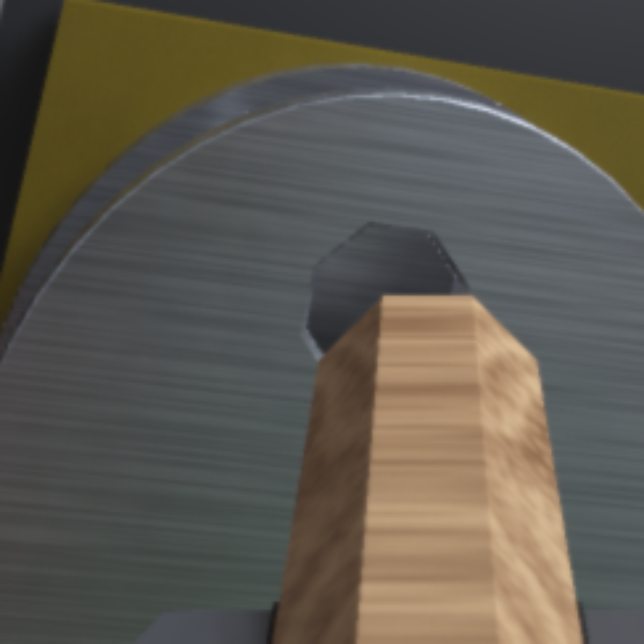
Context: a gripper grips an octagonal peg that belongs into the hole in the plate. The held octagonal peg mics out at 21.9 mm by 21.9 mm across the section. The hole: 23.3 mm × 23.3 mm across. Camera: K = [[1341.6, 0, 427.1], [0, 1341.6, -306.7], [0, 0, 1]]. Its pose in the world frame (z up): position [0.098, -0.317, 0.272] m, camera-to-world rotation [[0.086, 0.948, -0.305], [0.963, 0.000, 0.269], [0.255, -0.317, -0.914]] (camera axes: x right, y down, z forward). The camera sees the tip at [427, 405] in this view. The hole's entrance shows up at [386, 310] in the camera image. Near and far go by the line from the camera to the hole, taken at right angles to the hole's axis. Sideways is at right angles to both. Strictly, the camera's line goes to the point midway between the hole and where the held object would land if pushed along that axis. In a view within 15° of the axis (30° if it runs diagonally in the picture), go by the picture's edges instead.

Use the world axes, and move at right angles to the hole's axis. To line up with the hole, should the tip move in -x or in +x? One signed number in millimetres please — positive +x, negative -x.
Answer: 13.9
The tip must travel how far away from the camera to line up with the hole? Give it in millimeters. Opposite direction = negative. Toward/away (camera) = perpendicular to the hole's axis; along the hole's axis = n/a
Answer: 17.1
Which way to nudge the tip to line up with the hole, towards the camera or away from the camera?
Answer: Away
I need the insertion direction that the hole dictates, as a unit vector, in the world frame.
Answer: [-0.19, 0.05, -0.98]
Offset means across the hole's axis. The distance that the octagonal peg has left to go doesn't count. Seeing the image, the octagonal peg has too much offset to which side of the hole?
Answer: The left
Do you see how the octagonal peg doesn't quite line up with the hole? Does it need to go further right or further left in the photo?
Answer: It needs to go further right.
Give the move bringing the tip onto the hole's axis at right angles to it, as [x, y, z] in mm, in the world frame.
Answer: [13.9, 9.7, -2.3]
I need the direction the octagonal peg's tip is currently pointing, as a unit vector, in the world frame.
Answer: [-0.31, 0.27, -0.91]
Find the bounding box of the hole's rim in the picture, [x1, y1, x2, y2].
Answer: [308, 228, 462, 392]
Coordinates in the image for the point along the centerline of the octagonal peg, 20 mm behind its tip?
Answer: [427, 528]
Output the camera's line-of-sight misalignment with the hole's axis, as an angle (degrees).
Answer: 20
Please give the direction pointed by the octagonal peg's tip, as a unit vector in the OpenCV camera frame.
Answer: [0.00, 0.00, 1.00]
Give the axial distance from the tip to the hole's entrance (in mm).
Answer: 73.3
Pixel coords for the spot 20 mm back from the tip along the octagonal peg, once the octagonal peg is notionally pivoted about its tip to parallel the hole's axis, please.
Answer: [479, 494]
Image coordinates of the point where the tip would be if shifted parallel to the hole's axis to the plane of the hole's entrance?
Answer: [321, 220]
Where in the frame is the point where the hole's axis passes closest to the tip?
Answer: [525, 540]
